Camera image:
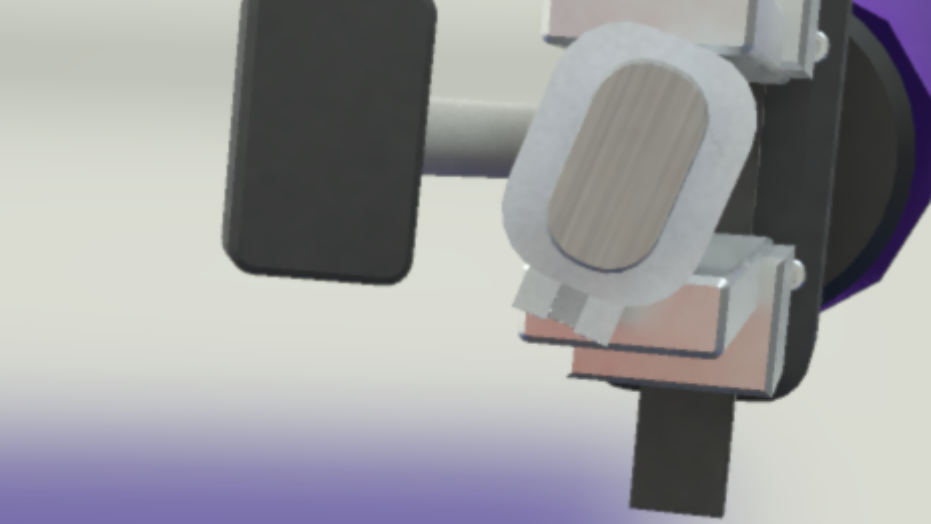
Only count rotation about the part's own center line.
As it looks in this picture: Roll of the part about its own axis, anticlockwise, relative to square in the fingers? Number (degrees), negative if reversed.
-18.6
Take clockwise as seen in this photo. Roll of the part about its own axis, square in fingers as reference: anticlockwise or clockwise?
clockwise
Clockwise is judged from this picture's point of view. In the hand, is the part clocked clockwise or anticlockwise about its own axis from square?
clockwise
